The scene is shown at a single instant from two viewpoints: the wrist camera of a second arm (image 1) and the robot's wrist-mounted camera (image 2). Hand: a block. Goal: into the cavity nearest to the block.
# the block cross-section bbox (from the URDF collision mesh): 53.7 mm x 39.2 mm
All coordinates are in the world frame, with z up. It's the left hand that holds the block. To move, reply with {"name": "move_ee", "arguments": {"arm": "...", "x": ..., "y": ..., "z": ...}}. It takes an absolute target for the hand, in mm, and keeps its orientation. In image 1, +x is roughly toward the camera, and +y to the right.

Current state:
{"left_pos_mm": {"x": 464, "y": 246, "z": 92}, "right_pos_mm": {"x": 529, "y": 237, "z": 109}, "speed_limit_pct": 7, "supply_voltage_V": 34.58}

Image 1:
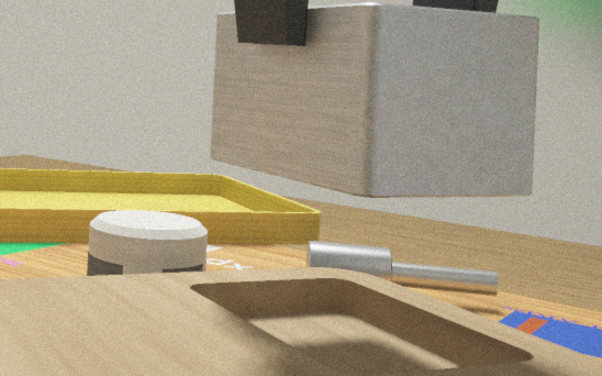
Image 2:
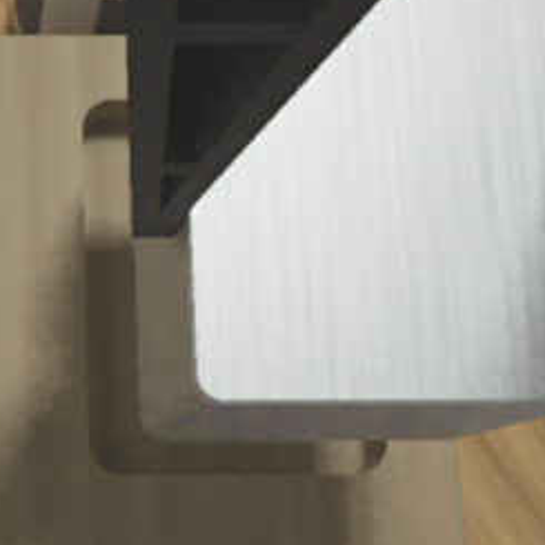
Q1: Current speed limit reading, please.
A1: 7%

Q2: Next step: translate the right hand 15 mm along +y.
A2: {"name": "move_ee", "arguments": {"arm": "right", "x": 529, "y": 252, "z": 109}}
